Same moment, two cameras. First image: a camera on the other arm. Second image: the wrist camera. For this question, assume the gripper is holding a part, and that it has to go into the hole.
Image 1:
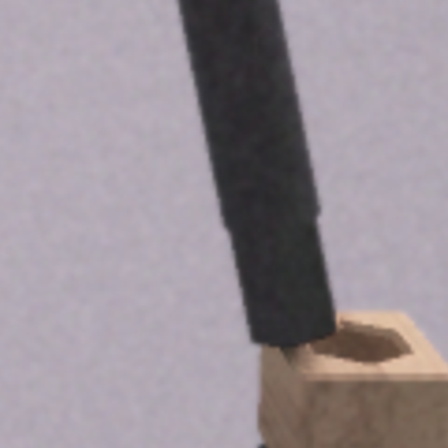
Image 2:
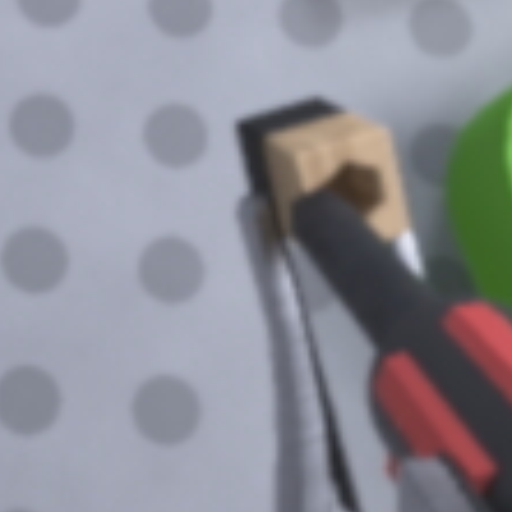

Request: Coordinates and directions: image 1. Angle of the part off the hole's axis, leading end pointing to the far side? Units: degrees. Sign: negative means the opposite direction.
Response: -4
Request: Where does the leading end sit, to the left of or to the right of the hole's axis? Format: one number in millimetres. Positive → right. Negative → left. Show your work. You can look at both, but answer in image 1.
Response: Leading end at [295, 334], hole at [355, 341]
Gap along the axis ≈ 1.0 mm
Pushed straight in, it lands at [294, 345]
Its miss has a component of 60.3 px left
Scale that way ≈ 12.29 px/mm
Offset = 60.3 / 12.29 = 4.9 mm
=> -4.9
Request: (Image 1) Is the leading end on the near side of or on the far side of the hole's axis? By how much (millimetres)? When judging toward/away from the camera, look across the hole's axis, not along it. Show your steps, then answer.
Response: Image 1: leading end at [295, 334], hole at [355, 341]
Image 2: leading end at [318, 216], hole at [353, 195]
Let g be the gap along the axis, d the offset away from image 1's camera, and s the offset to the right in image 1
s ≈ -4.9 mm
In image 1 it looks 0.0 mm out along the axis: 0.93 g + 0.36 d + 0.01 s = 0.0
In image 2 it looks 4.5 mm across the axis (down is positive): -0.86 d - 0.5 s = 4.5
Solving: g = 1.0 mm, d = -2.4 mm
=> near side, 2.4 mm
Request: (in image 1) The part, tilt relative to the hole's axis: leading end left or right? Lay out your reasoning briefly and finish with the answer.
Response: Leading end at [295, 334]
20 mm back along its center line: [248, 102]
If it were straight, that would be at [304, 103]
The difference has a component of 57.0 px left
At about 12.4 px/mm, that's 57.0 / 12.4 = 4.6 mm
Its rear end leans asin(4.6 / 20) = 13° that way, so its leading end points right
=> right
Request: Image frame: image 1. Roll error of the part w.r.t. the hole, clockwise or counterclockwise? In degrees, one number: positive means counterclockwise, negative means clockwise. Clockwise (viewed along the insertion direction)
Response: -14
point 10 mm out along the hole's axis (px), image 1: [360, 228]
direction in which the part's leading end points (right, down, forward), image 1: [0.21, 0.98, 0.04]
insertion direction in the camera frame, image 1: [0.00, 0.99, 0.16]
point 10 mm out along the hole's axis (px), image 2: [386, 215]
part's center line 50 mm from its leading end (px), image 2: [396, 310]
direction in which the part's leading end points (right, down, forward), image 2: [0.01, -0.02, 1.00]
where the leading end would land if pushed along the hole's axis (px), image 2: [315, 215]
